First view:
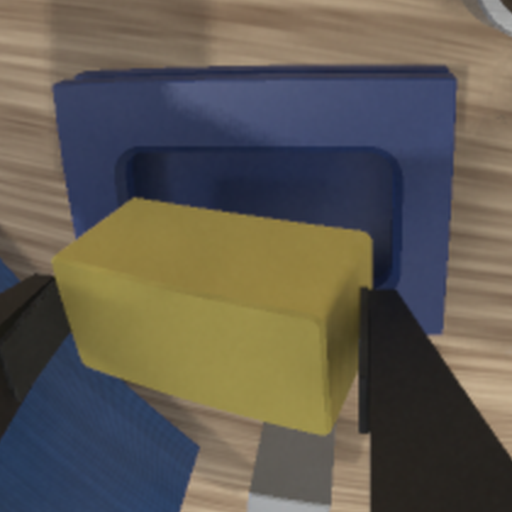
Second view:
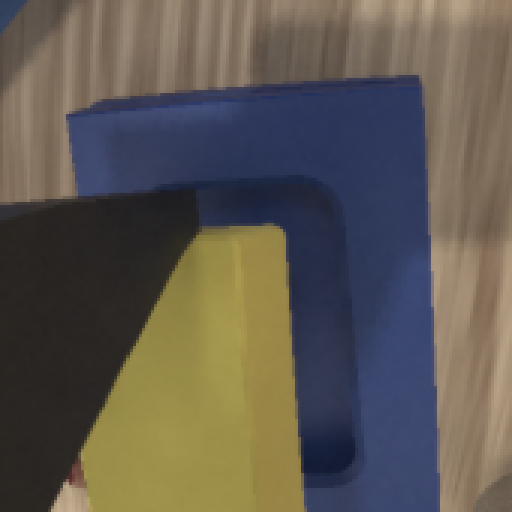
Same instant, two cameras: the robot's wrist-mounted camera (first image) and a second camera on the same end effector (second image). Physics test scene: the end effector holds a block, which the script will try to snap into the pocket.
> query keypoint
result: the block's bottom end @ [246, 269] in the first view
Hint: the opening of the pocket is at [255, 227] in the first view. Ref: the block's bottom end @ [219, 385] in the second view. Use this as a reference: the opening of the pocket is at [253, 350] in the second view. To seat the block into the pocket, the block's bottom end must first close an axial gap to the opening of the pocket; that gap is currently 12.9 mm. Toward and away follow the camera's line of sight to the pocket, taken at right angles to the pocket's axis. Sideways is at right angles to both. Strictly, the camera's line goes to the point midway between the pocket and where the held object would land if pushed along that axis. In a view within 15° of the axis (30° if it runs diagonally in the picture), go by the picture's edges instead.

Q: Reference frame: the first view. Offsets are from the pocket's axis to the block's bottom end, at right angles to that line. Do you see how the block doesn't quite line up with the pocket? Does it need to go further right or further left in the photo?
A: It needs to go further left.
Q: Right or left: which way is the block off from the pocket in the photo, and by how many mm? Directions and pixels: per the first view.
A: Right, 1.4 mm
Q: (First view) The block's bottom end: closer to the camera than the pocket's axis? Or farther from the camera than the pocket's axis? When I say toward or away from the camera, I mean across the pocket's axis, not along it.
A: farther
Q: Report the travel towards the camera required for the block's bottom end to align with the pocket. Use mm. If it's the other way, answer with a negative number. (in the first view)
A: 3.4
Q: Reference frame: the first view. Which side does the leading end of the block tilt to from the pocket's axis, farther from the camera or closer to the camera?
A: closer
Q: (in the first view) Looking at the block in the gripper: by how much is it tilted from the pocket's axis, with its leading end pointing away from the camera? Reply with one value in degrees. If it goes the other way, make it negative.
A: -9.7
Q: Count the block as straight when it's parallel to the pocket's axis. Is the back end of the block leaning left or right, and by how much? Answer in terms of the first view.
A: Left, 12.9°
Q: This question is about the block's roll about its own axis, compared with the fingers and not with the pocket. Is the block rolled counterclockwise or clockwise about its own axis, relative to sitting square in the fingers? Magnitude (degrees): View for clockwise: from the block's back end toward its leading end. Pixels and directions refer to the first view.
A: counterclockwise, 0.5 degrees
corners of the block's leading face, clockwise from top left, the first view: [133, 198], [368, 233], [369, 340], [153, 295]
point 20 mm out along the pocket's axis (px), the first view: [237, 270]
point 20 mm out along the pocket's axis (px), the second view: [232, 407]
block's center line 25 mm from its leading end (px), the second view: [165, 430]
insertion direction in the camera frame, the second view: [0.00, -0.29, 0.96]
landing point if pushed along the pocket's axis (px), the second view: [234, 350]
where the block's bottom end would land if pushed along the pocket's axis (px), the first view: [256, 242]
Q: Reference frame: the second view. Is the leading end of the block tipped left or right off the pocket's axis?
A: right
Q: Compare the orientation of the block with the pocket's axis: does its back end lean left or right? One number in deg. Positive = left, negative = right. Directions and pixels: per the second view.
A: 10.2
